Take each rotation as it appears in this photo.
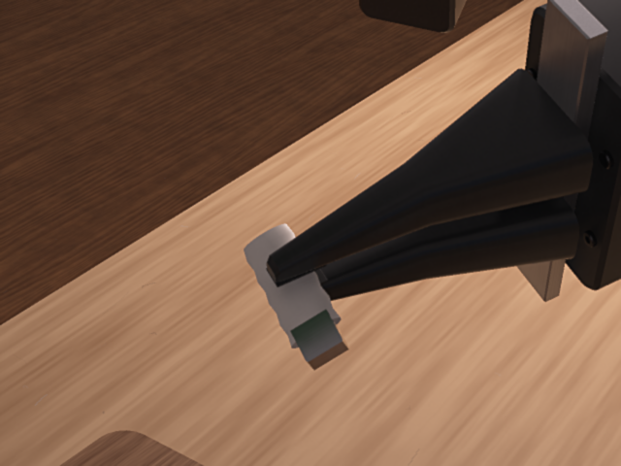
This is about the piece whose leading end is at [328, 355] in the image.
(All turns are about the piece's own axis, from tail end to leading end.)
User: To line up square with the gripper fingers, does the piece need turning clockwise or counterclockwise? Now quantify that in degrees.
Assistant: 19° clockwise
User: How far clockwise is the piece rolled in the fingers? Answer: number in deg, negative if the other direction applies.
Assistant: -19
